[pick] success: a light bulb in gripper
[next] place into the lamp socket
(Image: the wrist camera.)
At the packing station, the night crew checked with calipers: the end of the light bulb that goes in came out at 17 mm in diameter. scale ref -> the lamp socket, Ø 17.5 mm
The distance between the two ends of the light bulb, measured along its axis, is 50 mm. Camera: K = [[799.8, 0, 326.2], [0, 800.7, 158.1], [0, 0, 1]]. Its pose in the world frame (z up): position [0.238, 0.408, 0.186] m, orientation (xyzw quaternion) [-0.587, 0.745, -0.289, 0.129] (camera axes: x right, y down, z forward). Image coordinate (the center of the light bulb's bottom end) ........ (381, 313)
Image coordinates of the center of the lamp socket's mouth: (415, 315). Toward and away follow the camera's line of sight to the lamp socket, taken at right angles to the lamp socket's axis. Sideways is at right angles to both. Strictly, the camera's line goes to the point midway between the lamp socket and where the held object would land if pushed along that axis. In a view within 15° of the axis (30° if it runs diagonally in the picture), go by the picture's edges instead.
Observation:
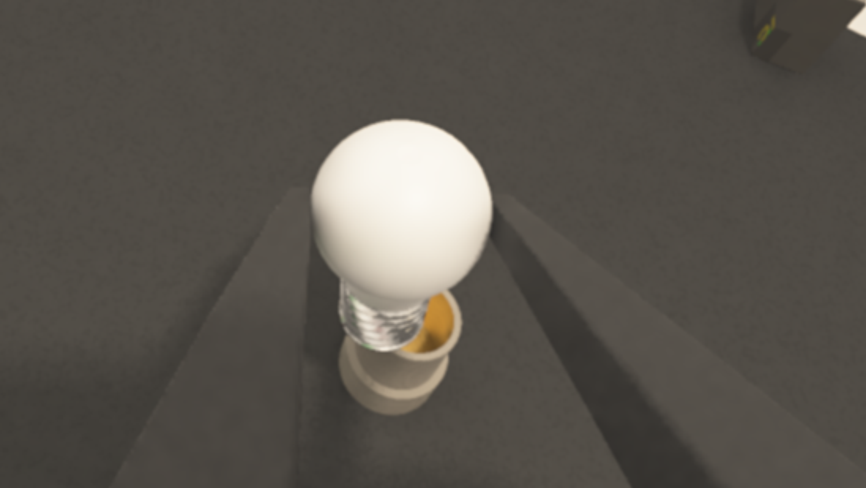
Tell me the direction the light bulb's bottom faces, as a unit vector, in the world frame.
[-0.07, -0.10, -0.99]
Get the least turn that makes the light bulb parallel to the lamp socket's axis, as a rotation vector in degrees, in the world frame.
[6, -4, 0]
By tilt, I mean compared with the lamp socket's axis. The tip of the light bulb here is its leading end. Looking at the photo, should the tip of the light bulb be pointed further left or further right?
It should be pointed further left.
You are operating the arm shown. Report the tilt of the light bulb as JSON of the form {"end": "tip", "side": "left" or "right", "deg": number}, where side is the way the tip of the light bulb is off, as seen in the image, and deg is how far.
{"end": "tip", "side": "right", "deg": 7}
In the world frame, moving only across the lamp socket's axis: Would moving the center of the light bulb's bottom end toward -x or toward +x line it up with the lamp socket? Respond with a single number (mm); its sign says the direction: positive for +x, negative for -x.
+4
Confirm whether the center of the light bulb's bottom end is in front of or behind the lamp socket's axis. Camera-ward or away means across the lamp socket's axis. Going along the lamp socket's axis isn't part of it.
In front
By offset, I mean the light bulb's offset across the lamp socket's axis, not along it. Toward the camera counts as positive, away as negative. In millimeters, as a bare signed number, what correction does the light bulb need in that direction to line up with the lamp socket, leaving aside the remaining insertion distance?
-12
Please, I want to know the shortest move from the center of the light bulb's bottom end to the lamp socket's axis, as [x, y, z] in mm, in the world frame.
[4.3, -13.0, 0.0]
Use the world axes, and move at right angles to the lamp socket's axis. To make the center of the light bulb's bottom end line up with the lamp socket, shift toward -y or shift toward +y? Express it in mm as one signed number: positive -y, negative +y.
+13
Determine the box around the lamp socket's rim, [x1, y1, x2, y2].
[376, 279, 454, 353]
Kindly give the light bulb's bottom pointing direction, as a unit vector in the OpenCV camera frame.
[-0.03, 0.62, 0.79]
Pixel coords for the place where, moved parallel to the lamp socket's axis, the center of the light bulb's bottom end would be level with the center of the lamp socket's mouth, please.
(366, 346)
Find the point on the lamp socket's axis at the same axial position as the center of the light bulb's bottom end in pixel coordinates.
(434, 281)
